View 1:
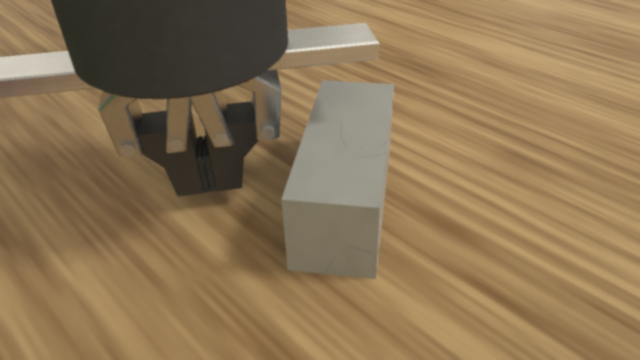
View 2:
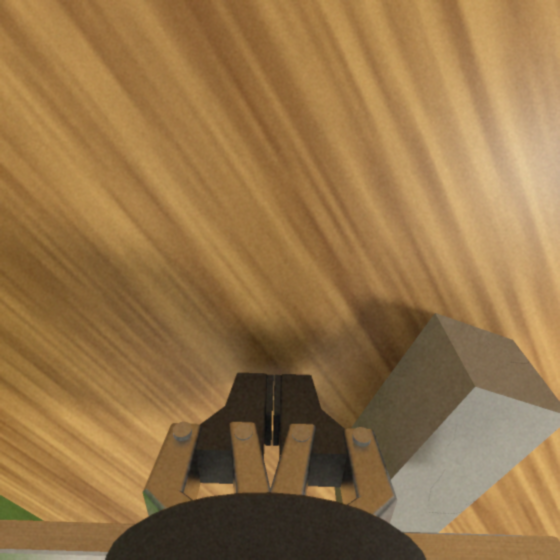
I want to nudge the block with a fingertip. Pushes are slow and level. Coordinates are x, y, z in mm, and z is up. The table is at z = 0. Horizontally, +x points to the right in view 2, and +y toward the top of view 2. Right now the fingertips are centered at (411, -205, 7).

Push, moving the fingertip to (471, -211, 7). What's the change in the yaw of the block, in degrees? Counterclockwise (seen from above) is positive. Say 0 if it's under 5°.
-51

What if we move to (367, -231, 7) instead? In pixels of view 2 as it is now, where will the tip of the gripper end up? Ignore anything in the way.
(147, 442)

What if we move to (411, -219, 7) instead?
(276, 421)
